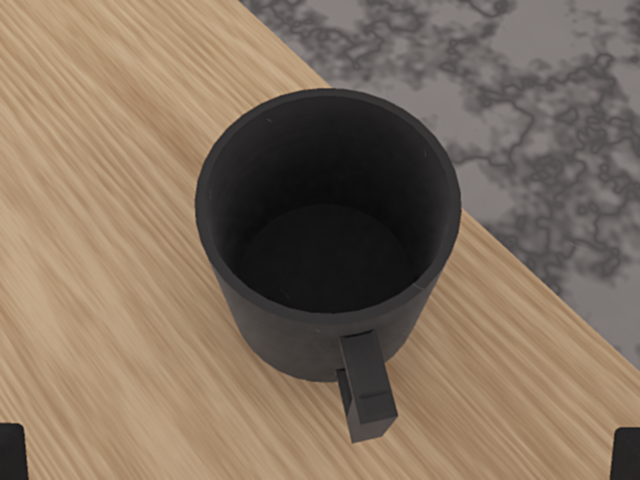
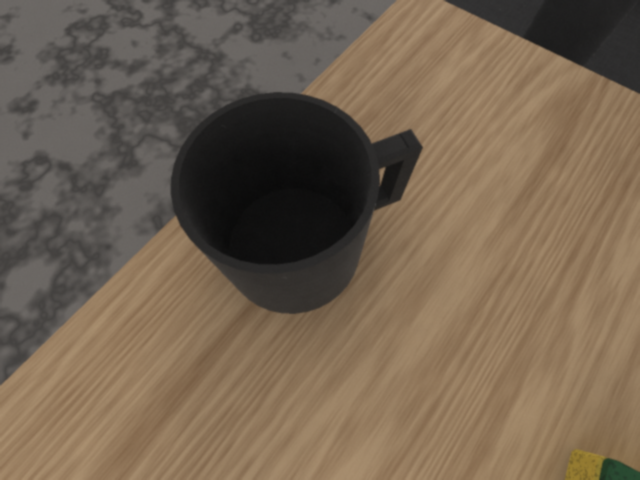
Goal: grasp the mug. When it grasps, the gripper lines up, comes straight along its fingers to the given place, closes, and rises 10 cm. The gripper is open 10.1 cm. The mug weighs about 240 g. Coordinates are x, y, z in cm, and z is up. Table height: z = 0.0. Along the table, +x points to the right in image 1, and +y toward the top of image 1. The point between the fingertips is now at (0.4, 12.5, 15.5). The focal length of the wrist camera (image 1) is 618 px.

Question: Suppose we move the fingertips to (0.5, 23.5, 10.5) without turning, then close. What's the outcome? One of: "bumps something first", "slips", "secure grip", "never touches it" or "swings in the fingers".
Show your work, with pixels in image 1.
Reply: Open fingertips: (165, 103) and (481, 105)
Their height above the table: 10.5 cm
Way in: clear.
Between the pads: nothing. They close 1.8 cm short of it.
Answer: never touches it
